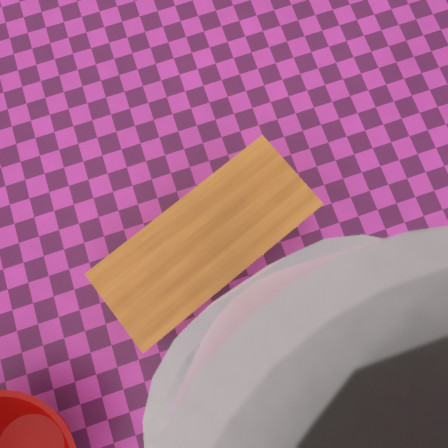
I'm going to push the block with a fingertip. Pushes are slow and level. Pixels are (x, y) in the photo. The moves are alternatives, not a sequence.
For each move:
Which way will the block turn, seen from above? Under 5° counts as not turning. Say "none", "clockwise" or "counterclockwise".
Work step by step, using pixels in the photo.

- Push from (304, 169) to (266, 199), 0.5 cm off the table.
Center of mass: (207, 242)
The line of the push goes through the center of mass.
That leaves almost no lever to turn it.
Answer: none

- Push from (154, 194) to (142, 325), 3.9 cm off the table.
Center of mass: (207, 242)
Looking along the push, its line passes 3.4 cm right of the center of mass.
Pushing on the right turns it counterclockwise.
Answer: counterclockwise

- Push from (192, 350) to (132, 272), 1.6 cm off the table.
Center of mass: (207, 242)
Looking along the push, its line passes 5.1 cm left of the center of mass.
Pushing on the left turns it clockwise.
Answer: clockwise

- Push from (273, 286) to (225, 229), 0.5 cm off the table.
Center of mass: (207, 242)
Looking along the push, its line passes 1.7 cm right of the center of mass.
Pushing on the right turns it counterclockwise.
Answer: counterclockwise

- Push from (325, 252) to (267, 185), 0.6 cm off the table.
Center of mass: (207, 242)
Looking along the push, its line passes 6.0 cm right of the center of mass.
Pushing on the right turns it counterclockwise.
Answer: counterclockwise

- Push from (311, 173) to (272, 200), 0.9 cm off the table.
Center of mass: (207, 242)
The line of the push goes through the center of mass.
That leaves almost no lever to turn it.
Answer: none

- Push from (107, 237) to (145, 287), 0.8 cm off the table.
Center of mass: (207, 242)
Looking along the push, its line passes 5.2 cm right of the center of mass.
Pushing on the right turns it counterclockwise.
Answer: counterclockwise
